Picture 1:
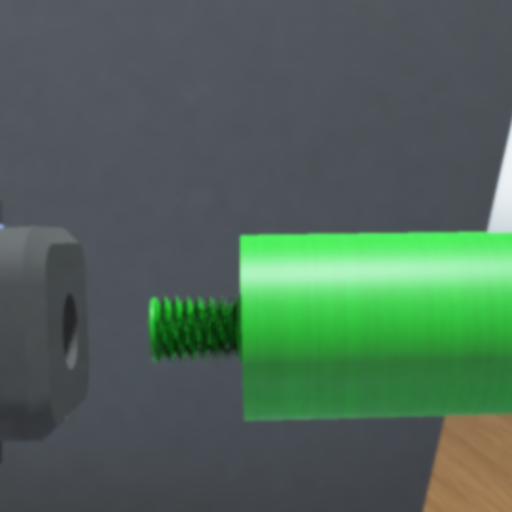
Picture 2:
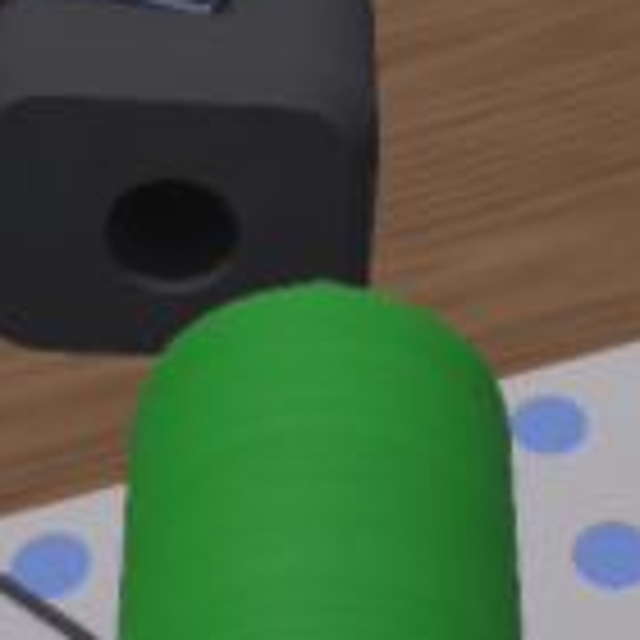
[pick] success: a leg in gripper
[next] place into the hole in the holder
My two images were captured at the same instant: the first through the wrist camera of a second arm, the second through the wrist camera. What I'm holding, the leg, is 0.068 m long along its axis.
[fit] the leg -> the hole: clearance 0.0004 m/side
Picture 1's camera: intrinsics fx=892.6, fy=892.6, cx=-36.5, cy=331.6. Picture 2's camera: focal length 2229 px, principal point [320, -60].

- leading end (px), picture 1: [152, 329]
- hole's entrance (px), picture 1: [70, 331]
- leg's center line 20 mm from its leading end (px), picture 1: [294, 327]
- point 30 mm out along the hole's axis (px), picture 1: [297, 326]
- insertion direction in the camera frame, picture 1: [-0.95, 0.02, 0.31]
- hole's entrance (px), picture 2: [171, 236]
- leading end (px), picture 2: [319, 332]
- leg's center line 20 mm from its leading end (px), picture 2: [319, 511]
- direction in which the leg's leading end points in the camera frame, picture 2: [0.00, -0.44, 0.90]
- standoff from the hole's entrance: 10.1 mm
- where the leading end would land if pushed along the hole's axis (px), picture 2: [319, 255]
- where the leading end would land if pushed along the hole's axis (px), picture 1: [85, 331]
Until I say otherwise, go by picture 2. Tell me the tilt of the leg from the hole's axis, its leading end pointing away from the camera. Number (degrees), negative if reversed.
0
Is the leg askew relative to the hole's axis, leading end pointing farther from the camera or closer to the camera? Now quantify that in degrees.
0°
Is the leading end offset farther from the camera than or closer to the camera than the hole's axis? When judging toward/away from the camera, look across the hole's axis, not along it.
farther
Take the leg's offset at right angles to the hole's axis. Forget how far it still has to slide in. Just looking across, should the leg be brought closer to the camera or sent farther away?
closer
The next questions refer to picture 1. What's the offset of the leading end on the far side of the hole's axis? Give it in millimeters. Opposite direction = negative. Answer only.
11.9
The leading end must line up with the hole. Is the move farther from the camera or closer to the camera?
closer
